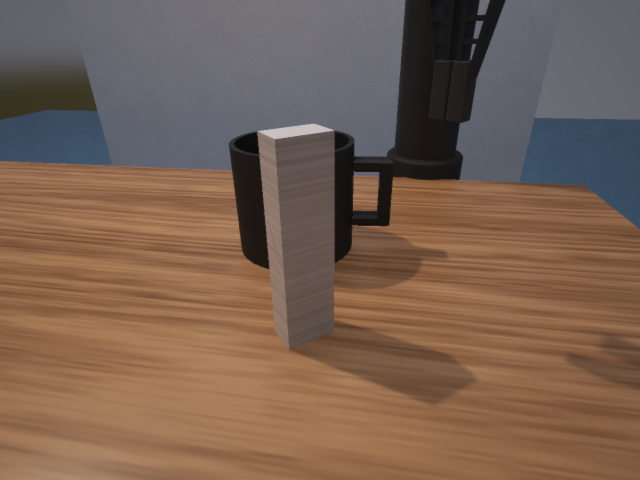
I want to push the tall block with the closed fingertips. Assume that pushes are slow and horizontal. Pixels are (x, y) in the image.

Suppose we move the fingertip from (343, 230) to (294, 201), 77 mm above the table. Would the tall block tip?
Yes

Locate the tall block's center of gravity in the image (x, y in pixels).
(300, 244)
